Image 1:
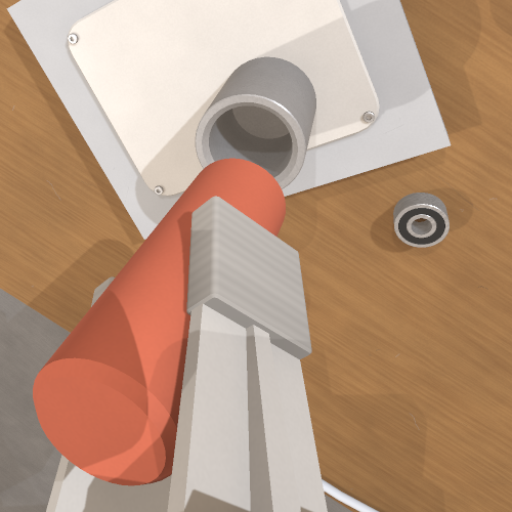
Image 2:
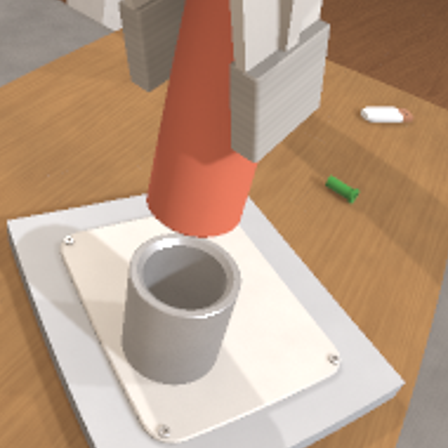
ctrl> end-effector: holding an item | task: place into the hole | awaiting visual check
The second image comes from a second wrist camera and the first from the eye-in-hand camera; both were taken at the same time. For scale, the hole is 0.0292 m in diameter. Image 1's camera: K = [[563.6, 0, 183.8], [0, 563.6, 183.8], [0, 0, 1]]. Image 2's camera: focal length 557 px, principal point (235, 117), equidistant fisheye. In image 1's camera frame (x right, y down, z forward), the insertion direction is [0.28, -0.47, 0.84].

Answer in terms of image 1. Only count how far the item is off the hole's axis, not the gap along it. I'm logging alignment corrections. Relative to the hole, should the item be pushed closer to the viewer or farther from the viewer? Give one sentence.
It should be pushed closer to the viewer.
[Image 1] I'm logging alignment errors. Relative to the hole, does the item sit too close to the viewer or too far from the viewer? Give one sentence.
It sits too far from the viewer.
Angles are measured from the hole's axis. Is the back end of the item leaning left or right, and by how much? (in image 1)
Left, 5°
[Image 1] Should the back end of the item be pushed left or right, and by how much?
Right, 5°
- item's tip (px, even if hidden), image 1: (239, 199)
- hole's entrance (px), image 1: (248, 148)
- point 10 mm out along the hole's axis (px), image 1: (243, 160)
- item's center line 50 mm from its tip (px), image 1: (178, 301)
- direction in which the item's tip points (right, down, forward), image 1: [0.35, -0.43, 0.83]
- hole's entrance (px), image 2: (185, 272)
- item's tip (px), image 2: (193, 210)
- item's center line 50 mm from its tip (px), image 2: (231, 55)
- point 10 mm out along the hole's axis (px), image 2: (190, 252)
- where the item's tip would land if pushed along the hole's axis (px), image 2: (178, 278)
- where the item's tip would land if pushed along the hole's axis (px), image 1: (257, 155)
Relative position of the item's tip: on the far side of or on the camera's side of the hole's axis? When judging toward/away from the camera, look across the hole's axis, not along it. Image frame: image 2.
camera's side
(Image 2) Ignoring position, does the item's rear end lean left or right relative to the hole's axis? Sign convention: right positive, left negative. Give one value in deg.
1
